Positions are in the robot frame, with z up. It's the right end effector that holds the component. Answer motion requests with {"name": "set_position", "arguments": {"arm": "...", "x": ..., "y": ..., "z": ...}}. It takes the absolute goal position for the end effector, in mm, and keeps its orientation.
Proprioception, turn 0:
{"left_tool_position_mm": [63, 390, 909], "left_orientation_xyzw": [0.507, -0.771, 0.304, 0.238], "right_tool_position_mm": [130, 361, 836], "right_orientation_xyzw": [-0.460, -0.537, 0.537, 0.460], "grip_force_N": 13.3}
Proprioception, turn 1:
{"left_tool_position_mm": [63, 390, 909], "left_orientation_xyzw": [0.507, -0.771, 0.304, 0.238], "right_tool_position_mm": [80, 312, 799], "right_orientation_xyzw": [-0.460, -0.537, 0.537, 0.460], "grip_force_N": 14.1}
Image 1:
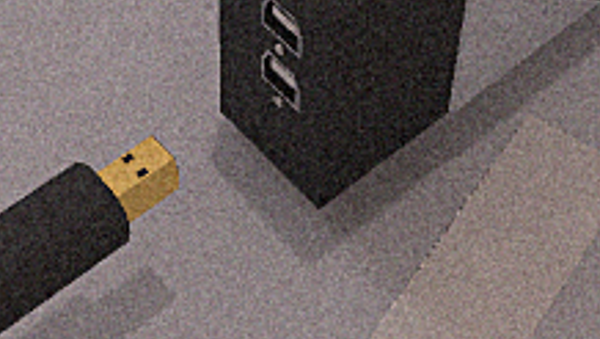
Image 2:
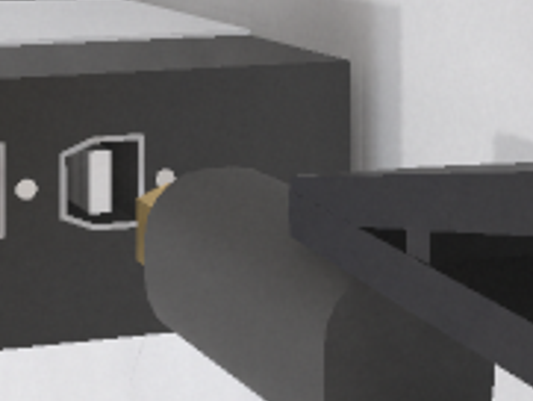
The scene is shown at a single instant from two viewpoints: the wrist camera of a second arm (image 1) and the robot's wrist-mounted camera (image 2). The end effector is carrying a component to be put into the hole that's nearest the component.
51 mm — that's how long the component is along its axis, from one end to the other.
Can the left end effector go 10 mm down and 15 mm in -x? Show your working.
Now at [63, 390, 909]
Move by [-15, 0, -10]
x: 63 - 15 = 48
y: 390 + 0 = 390
z: 909 - 10 = 899
Final answer: {"name": "set_position", "arguments": {"arm": "left", "x": 48, "y": 390, "z": 899}}

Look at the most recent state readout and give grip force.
14.1 N

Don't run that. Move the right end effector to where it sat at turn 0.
{"name": "set_position", "arguments": {"arm": "right", "x": 130, "y": 361, "z": 836}}
